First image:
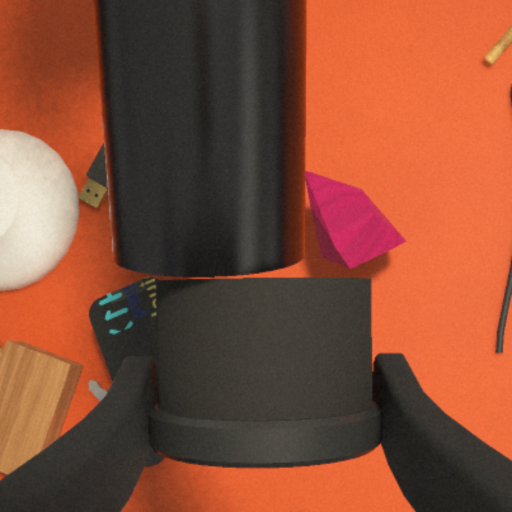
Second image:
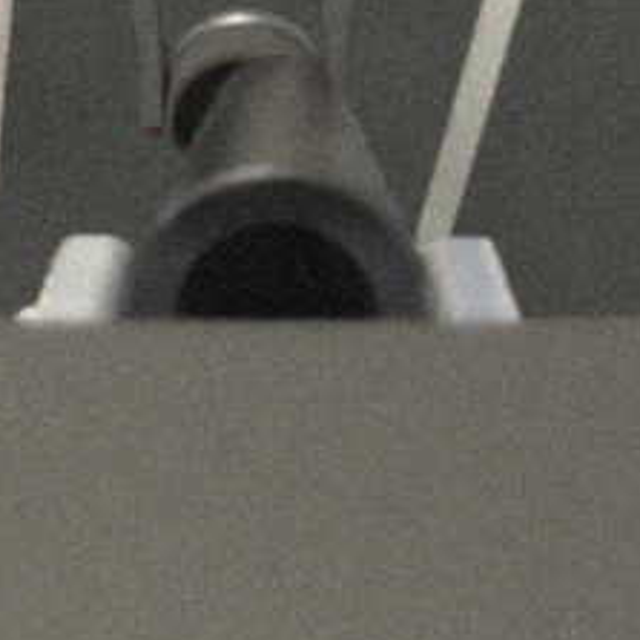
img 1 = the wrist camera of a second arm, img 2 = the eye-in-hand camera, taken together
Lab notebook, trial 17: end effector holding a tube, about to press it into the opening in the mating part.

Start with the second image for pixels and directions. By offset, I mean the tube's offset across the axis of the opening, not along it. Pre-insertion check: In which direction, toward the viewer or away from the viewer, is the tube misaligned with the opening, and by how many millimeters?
Toward the viewer, 3 mm
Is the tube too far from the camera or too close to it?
Too close to the camera, by 3 mm.
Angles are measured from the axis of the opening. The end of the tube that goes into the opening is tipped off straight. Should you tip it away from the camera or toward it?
toward
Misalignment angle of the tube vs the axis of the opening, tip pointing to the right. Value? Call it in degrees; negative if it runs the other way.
0.9
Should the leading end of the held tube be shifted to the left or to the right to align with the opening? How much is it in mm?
8 mm left
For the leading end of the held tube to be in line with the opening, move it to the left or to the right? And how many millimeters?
8 mm left
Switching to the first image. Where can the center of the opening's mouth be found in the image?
x=263, y=280
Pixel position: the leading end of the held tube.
x=210, y=254
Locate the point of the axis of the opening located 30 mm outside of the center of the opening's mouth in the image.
x=261, y=75
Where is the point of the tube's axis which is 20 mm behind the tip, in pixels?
x=205, y=111
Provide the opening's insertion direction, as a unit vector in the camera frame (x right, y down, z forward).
[0.01, 1.00, 0.09]
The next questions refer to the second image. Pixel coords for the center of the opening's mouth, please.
x=242, y=127
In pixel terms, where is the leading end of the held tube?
x=280, y=124
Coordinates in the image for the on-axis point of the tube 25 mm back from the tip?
x=280, y=142
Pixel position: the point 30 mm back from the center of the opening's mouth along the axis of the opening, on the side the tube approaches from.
x=237, y=192
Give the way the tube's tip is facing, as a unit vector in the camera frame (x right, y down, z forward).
[-0.01, -0.13, 0.99]
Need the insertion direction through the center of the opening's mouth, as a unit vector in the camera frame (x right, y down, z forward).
[-0.01, -0.38, 0.92]
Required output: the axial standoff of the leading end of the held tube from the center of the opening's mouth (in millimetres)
4
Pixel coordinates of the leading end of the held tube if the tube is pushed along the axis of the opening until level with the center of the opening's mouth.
x=280, y=116
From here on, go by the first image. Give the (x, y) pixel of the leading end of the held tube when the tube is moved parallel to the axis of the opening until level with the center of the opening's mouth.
x=210, y=280
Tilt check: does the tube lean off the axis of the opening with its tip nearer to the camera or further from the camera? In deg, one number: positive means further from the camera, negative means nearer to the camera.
15.2
